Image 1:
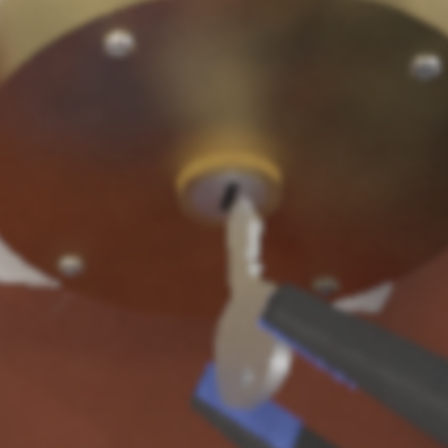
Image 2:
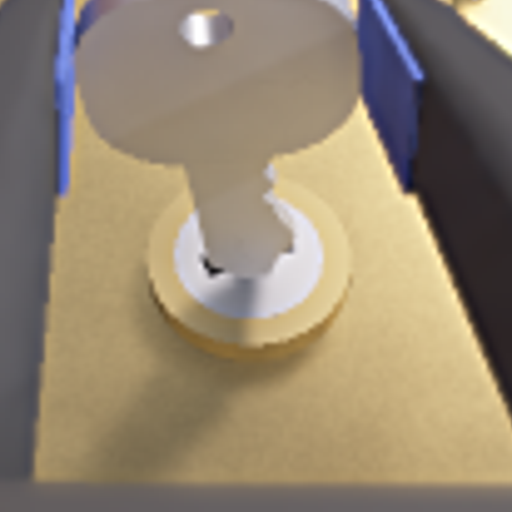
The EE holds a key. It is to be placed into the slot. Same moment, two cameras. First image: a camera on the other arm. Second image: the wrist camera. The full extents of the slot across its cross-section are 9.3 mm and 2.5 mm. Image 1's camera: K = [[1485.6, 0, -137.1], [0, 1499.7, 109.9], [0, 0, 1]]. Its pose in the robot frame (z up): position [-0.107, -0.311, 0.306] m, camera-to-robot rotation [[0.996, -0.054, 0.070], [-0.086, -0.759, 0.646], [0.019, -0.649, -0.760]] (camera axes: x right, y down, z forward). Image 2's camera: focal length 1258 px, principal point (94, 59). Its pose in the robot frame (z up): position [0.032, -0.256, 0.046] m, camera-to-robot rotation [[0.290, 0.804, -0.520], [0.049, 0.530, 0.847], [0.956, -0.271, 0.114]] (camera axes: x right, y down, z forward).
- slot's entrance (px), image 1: (229, 196)
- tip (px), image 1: (242, 202)
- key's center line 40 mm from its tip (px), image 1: (254, 389)
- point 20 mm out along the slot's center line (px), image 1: (237, 280)
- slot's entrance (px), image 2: (247, 254)
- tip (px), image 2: (255, 267)
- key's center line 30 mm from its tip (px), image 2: (219, 79)
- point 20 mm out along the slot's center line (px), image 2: (246, 131)
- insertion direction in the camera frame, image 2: [0.10, 0.66, 0.75]
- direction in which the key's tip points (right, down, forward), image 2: [0.19, 0.63, 0.75]
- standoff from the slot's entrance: 1 mm
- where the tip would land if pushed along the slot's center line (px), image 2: (255, 274)
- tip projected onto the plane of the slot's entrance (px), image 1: (241, 197)

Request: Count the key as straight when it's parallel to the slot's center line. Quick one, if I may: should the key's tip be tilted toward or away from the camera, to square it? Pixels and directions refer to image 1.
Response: Away

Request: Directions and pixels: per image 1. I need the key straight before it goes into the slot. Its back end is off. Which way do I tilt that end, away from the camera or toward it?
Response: Toward the camera.

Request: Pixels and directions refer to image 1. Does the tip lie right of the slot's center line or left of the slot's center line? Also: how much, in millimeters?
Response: right, 2 mm

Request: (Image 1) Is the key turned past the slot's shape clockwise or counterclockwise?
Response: clockwise

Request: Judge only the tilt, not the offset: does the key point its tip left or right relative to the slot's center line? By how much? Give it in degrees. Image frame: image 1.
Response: right, 2°

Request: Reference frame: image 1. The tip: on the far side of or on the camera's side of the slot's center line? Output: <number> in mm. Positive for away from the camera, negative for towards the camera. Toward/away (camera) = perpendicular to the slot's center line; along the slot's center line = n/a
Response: 1
